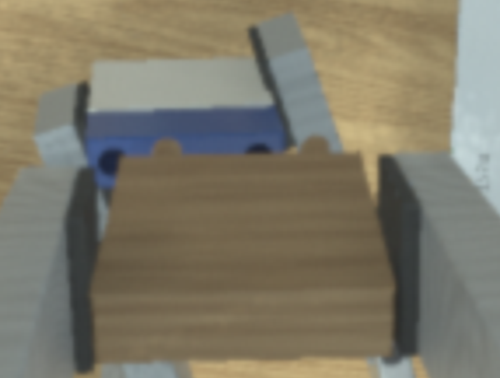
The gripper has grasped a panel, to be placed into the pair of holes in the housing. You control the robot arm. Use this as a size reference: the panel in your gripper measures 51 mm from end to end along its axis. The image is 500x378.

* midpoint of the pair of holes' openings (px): [186, 160]
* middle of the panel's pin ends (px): [241, 148]
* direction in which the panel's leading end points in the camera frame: [-0.02, -0.35, 0.94]
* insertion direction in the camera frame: [-0.11, -0.31, 0.95]
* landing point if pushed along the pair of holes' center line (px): [239, 141]
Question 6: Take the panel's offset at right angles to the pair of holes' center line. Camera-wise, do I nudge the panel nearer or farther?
farther
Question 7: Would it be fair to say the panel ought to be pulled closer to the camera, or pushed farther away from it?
pushed
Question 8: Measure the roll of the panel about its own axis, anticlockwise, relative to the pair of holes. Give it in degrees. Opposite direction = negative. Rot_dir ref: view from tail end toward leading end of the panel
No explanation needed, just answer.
+1
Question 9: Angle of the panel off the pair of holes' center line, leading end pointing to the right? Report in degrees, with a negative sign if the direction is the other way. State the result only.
+5
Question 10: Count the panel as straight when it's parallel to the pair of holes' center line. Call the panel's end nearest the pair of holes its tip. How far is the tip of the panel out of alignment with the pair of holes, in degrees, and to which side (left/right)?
5 degrees, right
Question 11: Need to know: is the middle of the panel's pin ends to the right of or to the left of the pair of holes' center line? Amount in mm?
right, 8.7 mm
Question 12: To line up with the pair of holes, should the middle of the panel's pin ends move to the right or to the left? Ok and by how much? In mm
left, 8.7 mm
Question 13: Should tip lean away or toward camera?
away
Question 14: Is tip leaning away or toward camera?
toward
